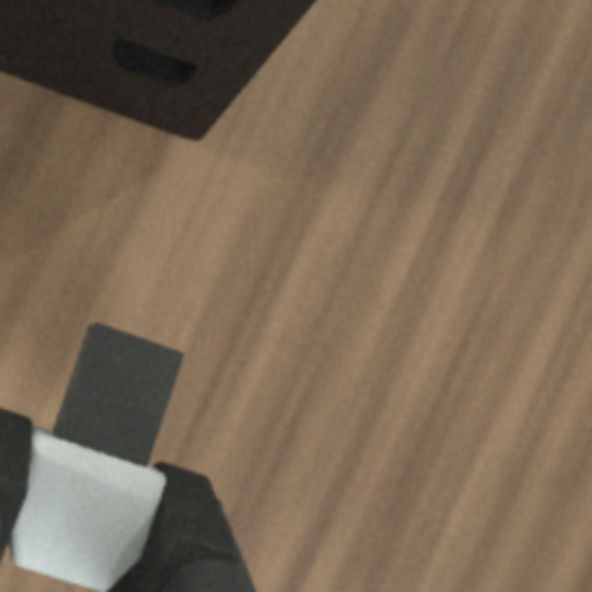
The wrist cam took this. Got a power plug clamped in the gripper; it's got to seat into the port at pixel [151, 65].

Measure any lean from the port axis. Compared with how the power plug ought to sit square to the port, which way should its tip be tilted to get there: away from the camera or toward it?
Toward it

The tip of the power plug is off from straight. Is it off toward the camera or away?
away

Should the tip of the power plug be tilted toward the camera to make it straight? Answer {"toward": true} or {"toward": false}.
{"toward": true}

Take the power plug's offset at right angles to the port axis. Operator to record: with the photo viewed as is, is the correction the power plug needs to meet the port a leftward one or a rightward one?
Leftward

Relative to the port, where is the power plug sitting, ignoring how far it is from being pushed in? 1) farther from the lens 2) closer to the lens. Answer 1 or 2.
2

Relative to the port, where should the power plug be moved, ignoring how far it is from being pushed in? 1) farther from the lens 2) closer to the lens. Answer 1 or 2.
1

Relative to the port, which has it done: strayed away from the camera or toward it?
toward
